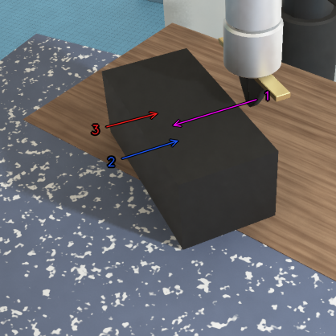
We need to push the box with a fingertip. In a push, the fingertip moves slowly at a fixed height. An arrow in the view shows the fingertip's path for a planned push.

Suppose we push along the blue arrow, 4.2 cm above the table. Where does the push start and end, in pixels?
From (122, 158) to (177, 141)

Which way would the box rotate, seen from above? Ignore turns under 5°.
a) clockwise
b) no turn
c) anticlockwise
b
